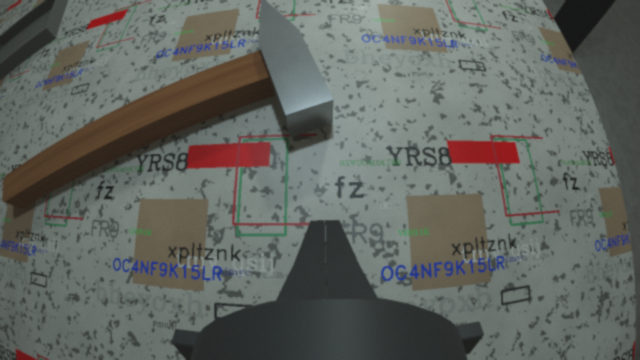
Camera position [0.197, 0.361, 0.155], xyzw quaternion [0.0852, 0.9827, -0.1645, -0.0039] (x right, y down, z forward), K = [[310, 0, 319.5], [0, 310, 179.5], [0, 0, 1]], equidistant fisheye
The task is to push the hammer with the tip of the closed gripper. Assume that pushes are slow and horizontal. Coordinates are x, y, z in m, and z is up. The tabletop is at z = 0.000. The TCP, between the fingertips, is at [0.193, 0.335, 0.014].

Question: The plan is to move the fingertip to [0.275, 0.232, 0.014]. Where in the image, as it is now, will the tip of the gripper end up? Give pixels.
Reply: [167, 81]

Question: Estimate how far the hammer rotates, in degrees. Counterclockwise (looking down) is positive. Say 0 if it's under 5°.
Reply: -23
